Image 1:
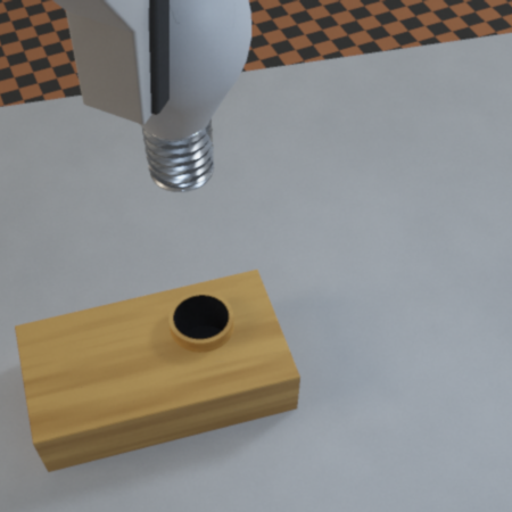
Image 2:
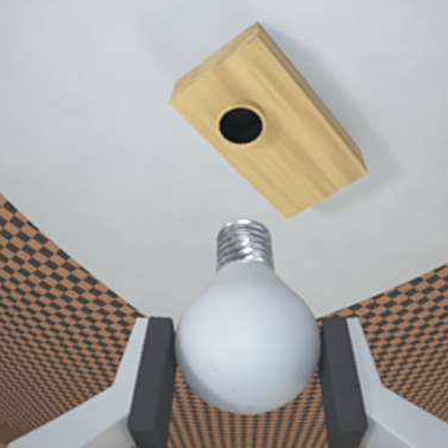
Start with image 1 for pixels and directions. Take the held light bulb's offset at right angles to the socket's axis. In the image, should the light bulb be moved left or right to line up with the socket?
Right

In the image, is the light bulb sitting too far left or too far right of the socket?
Left

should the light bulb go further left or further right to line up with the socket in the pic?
further right

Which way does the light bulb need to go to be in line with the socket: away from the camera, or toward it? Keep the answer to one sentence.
It needs to go away from the camera.

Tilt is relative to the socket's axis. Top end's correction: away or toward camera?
away
